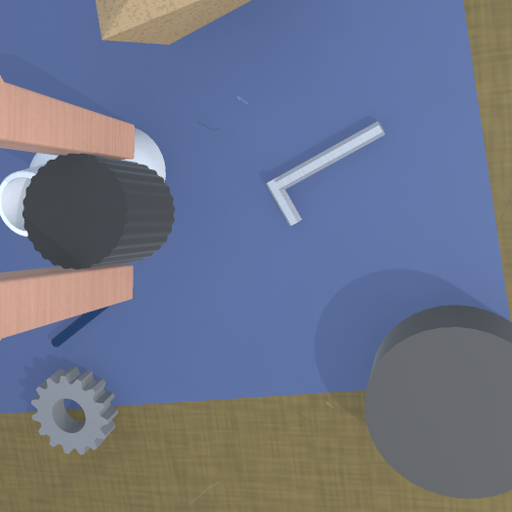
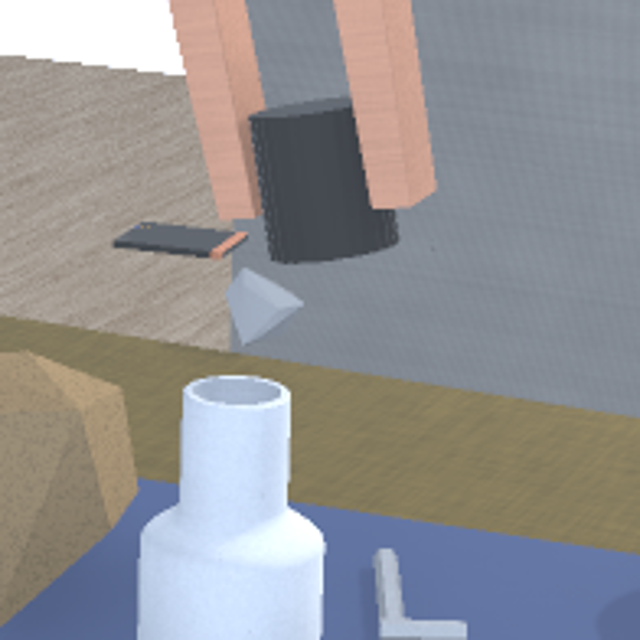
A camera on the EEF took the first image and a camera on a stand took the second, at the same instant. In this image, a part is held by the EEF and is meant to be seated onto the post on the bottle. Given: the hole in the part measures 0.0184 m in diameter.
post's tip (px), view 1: (25,204)
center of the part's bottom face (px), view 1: (128,211)
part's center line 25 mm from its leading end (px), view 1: (73,211)
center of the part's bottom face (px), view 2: (334,250)
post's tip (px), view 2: (237,391)
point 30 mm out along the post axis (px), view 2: (242,211)
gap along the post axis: 15.5 mm
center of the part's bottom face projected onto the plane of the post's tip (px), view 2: (331,336)
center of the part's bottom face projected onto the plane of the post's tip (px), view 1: (154,199)
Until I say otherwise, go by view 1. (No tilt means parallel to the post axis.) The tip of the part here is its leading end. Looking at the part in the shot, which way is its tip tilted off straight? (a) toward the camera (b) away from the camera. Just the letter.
b
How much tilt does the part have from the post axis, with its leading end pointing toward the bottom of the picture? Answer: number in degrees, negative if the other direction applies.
11
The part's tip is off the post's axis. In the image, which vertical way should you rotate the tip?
Up
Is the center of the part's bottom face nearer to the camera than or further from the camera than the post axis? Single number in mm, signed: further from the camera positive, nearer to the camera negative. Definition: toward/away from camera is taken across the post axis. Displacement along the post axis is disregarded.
-34.9
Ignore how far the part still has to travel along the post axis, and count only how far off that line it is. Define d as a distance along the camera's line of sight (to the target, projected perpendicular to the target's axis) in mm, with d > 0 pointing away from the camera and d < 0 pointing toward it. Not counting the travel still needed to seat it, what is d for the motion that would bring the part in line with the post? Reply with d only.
34.9
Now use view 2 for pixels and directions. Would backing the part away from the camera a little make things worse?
Yes
